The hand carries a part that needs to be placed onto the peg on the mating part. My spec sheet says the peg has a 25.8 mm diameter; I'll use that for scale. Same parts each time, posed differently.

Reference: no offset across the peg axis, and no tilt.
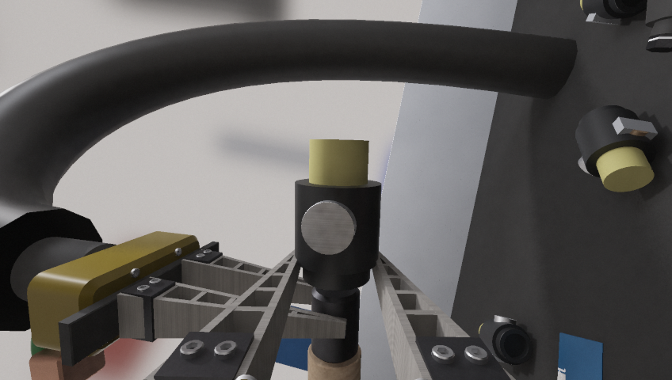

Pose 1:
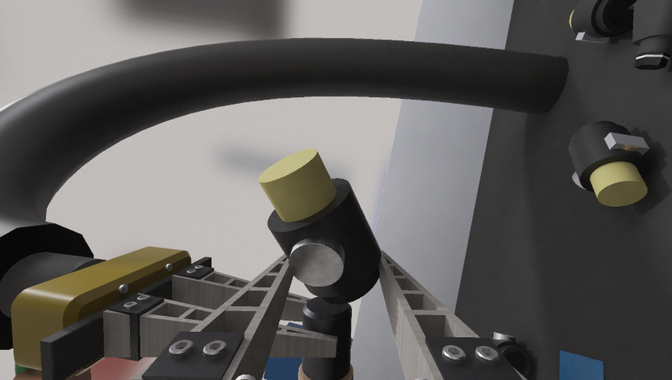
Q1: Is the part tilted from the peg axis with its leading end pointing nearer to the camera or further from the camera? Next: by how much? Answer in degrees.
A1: 19.8° further
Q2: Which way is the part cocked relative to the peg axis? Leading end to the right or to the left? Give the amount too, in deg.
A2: 24.9° right
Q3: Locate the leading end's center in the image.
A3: (349, 278)
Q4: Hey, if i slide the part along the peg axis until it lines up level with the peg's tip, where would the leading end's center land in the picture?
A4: (348, 300)

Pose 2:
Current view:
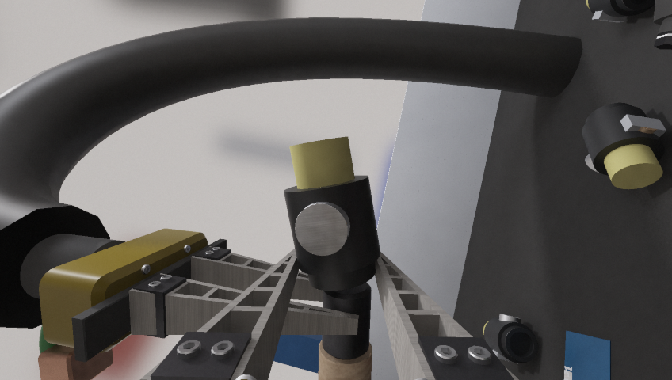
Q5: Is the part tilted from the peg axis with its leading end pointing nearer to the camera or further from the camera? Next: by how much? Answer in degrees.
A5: 0.5° nearer
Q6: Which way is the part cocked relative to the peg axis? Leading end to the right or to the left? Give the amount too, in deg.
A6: 10.9° right
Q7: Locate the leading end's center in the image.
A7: (342, 275)
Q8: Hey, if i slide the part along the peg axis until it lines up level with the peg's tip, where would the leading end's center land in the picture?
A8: (342, 284)

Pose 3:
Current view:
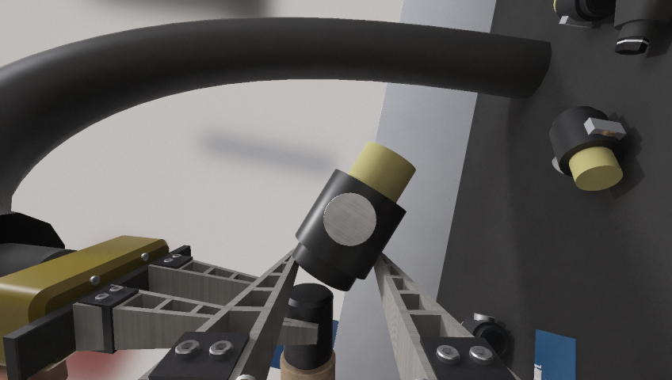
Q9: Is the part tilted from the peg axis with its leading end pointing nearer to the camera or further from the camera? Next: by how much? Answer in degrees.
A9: 6.7° nearer
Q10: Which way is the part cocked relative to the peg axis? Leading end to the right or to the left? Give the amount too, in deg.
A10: 30.9° left
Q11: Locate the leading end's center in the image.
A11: (320, 271)
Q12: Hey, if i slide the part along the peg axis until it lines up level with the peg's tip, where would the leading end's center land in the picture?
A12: (320, 288)

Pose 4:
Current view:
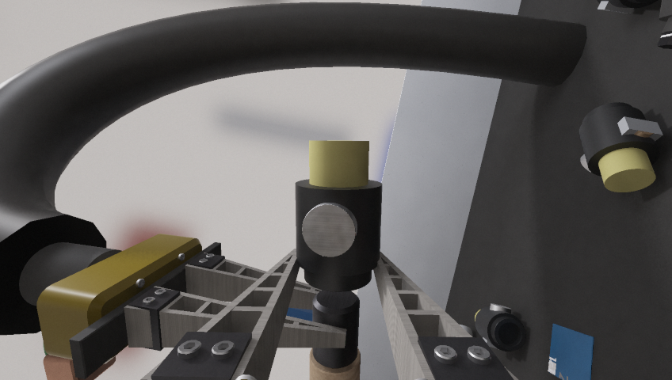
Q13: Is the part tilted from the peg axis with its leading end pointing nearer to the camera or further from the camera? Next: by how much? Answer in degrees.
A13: 3.1° nearer
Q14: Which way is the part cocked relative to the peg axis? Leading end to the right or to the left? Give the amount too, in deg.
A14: 0.7° right
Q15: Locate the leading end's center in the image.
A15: (337, 276)
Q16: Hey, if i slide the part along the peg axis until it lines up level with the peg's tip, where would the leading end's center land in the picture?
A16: (337, 299)

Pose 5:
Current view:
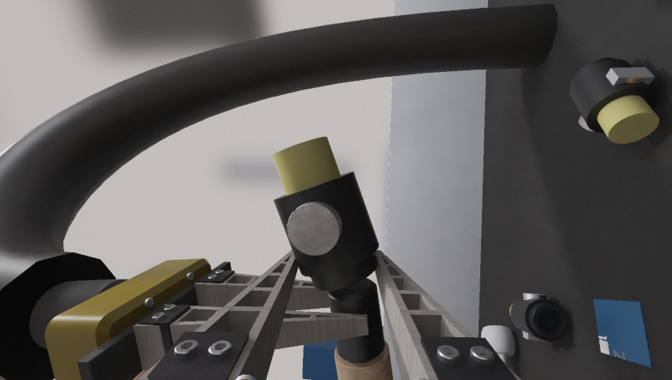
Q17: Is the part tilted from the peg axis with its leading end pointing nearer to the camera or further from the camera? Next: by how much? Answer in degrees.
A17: 2.2° nearer
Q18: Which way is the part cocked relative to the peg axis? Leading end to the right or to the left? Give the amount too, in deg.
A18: 11.0° right
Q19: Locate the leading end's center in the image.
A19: (345, 274)
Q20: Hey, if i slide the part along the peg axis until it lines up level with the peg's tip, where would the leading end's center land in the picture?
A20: (347, 283)
